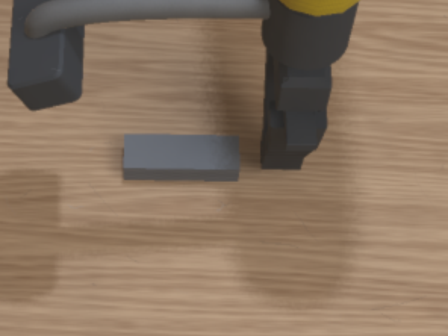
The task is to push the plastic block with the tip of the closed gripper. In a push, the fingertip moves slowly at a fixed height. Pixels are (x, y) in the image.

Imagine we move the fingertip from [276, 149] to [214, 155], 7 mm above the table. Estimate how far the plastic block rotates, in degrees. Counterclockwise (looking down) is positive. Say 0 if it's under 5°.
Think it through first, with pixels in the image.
In the image, it goes mostly left.
The center of mass is at [181, 157].
The push's line passes through the center of mass.
Pushing left, through the center of mass, slides it with almost no turn.
Answer: 0
